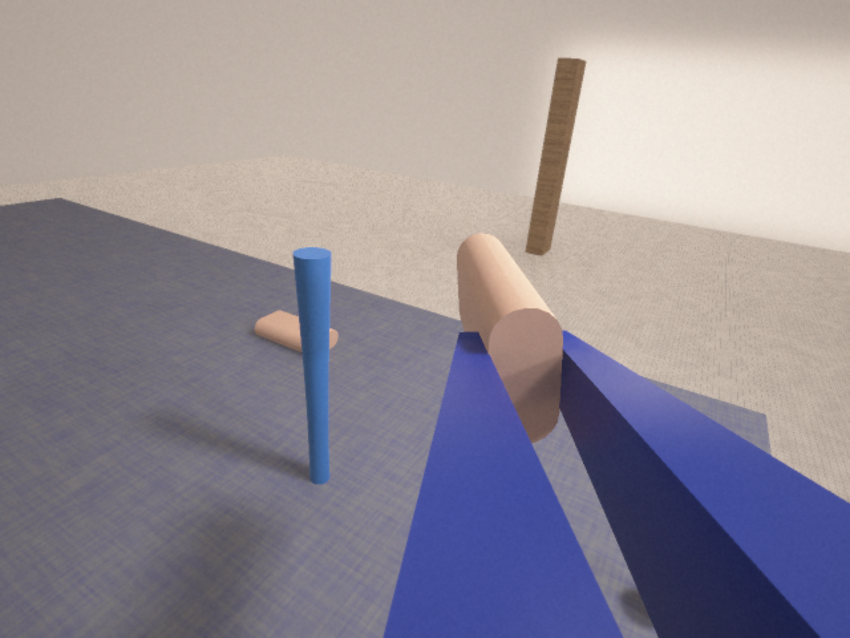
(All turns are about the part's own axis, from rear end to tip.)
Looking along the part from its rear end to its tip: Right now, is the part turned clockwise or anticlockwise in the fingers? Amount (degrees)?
4 degrees anticlockwise
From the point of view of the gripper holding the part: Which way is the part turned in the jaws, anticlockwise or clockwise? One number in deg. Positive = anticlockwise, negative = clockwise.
4
